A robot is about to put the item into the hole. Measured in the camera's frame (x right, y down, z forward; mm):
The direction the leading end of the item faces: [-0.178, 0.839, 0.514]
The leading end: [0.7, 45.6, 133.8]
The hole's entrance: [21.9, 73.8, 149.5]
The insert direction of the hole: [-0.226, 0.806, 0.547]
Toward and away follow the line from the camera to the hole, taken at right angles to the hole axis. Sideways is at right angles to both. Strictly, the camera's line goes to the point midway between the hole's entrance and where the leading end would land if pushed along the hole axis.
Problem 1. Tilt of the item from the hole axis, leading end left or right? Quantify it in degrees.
right, 4°

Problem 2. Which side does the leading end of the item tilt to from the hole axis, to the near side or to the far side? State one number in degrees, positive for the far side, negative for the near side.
-1

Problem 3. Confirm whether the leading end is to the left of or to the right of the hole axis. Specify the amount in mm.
left, 26.4 mm
